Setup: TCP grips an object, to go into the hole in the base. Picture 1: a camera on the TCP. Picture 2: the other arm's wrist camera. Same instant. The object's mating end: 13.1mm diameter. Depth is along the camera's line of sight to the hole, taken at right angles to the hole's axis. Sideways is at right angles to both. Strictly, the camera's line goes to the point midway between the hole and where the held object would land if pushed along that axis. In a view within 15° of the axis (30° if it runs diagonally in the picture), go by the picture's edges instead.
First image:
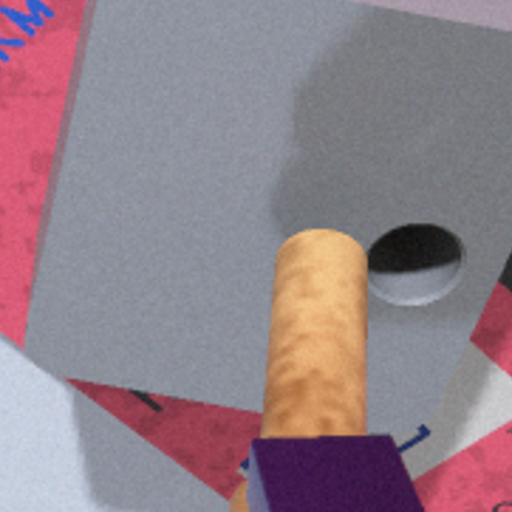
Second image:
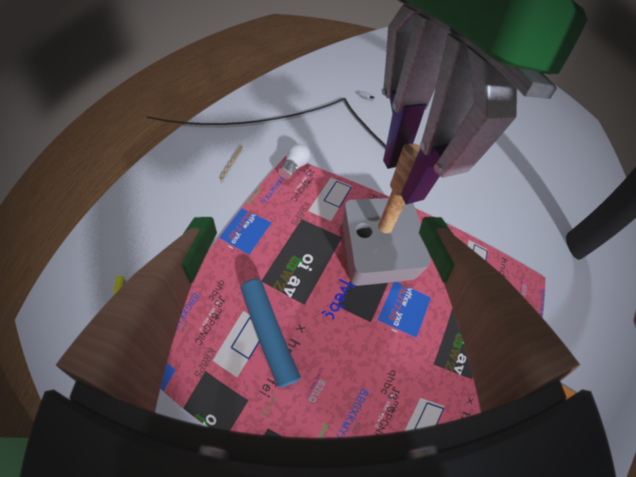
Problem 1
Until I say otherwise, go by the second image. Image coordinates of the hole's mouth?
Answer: [364, 230]
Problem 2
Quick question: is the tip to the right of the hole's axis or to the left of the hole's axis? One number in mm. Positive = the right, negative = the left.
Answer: 16.2
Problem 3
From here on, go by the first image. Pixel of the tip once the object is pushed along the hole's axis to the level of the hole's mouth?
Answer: [314, 228]
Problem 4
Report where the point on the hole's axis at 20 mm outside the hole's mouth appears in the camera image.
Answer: [438, 347]
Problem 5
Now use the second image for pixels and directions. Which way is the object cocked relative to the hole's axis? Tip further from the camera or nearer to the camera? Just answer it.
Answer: nearer
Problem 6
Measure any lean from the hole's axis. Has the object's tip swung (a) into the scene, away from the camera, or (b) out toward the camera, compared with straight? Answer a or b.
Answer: b
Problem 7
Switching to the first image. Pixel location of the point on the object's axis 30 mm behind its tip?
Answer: [313, 419]
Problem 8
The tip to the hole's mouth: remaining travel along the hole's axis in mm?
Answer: 9.2 mm
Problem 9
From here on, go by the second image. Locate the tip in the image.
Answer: [385, 227]
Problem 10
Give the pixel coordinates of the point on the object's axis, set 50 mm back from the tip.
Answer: [404, 183]
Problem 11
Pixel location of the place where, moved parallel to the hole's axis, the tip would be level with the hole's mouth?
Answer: [382, 232]
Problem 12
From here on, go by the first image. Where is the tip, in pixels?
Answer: [321, 263]
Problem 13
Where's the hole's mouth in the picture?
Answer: [414, 265]
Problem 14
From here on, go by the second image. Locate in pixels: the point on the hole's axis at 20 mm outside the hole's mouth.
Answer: [368, 218]
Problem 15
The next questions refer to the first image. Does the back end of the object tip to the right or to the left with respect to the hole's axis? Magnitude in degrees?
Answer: left, 9°
